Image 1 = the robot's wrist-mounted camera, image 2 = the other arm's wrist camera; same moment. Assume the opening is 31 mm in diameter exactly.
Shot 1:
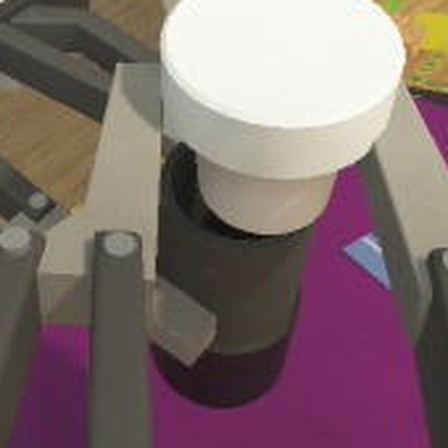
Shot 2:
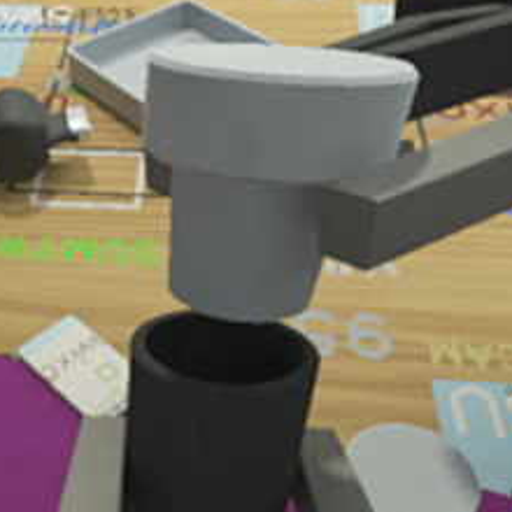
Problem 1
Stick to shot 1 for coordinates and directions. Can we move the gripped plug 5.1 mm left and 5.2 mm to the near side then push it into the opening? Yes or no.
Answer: No. That move goes the wrong way. Tilt the gripped plug's tail end 2° right, pivoting on its leading end. Move the gripped plug 5.1 mm left and 5.2 mm to the far side. Then push it straight in.
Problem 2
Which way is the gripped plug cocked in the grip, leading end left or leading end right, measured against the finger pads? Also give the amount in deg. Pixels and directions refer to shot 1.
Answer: right, 2°
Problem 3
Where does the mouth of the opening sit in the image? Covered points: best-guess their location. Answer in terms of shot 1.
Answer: (239, 183)
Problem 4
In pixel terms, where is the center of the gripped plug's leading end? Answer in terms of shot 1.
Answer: (263, 180)
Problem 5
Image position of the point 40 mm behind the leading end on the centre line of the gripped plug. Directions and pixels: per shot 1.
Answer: (279, 37)
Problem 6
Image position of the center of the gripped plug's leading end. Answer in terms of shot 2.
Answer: (237, 290)
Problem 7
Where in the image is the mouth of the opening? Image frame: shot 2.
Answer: (223, 345)
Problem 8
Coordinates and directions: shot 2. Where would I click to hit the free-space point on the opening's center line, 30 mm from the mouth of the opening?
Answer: (245, 186)
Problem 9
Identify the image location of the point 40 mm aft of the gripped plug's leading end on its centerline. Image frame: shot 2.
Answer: (279, 60)
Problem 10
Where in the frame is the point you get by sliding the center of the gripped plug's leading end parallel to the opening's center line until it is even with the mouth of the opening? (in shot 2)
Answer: (232, 330)
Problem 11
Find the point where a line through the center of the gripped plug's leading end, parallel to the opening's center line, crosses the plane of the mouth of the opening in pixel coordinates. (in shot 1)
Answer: (259, 205)
